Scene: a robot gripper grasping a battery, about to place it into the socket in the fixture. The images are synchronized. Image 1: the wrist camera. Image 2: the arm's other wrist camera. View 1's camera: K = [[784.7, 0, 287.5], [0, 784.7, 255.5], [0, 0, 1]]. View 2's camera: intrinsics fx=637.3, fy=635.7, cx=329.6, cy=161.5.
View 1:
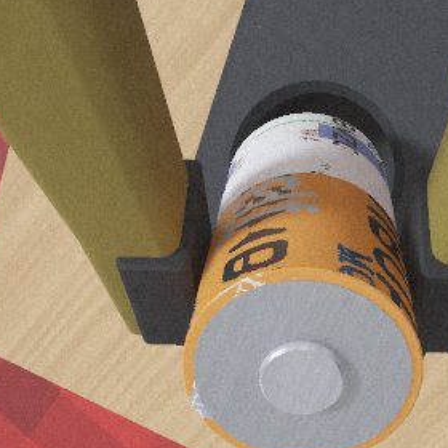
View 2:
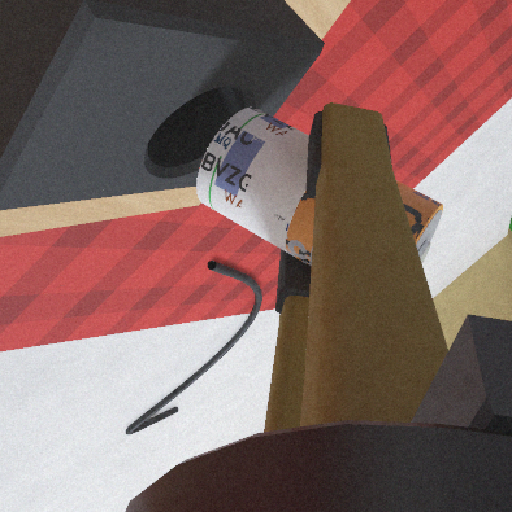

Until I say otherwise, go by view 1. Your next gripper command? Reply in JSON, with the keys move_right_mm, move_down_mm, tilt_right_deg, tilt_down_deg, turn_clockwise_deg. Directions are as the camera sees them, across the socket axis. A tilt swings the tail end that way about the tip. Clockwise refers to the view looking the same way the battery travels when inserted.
{"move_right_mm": -1.0, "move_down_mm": -1.8, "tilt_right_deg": -13, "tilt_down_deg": -16, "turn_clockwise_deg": 0}
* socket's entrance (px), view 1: [314, 172]
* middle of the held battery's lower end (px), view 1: [307, 189]
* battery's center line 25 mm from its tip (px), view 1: [305, 262]
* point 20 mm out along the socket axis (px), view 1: [283, 185]
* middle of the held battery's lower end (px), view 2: [230, 155]
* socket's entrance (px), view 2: [202, 133]
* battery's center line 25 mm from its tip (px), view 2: [318, 204]
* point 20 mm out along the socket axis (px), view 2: [249, 193]
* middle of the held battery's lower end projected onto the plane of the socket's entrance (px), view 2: [209, 129]
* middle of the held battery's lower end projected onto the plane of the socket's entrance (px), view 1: [319, 182]
